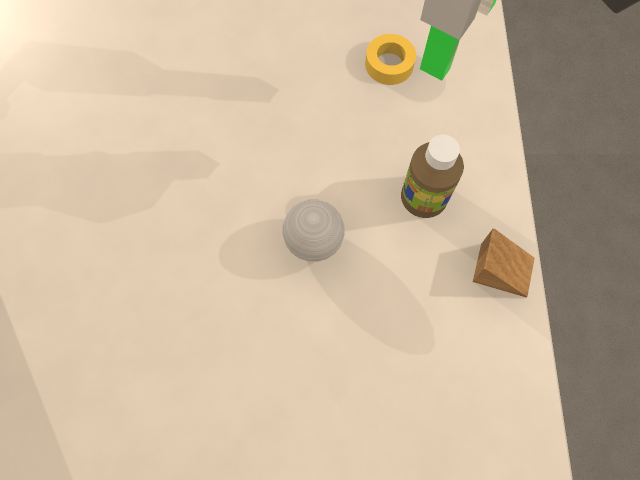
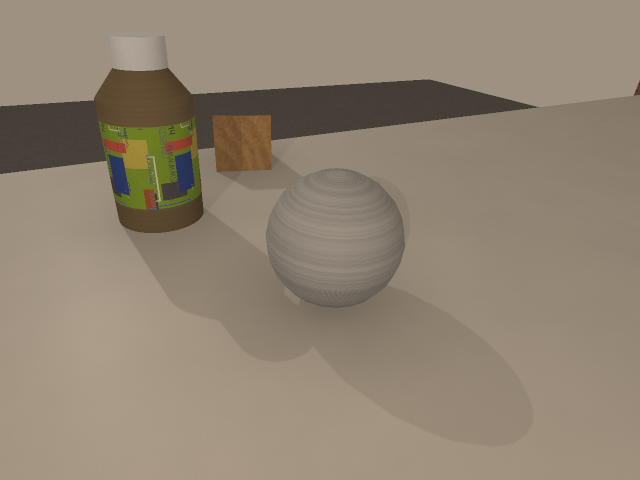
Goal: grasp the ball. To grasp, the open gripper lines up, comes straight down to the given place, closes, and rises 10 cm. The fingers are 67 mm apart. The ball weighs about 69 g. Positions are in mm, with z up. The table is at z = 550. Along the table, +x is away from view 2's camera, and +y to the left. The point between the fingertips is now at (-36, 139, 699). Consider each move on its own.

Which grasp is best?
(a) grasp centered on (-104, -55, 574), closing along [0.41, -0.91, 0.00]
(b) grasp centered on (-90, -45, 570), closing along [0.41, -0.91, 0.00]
(b)

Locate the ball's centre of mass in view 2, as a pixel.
(335, 238)

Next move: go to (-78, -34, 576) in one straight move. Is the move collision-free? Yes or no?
No

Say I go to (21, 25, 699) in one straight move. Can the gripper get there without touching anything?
Yes

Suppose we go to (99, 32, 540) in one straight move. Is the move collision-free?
No

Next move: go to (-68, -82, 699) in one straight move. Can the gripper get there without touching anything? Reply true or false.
true
